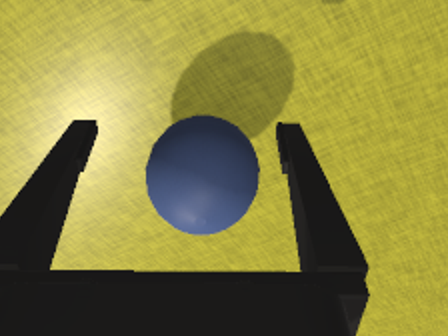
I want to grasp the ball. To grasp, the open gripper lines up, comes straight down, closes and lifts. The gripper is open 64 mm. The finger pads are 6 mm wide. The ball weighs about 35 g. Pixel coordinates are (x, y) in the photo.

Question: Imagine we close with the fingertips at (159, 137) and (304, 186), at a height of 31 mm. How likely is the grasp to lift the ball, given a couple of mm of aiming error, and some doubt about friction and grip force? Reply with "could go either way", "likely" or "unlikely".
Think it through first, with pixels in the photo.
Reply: Way in: clear.
The fingers overlap it by 12 mm from their tips.
They meet a corner or a slope.
That's too steep for friction to hold.
Answer: unlikely
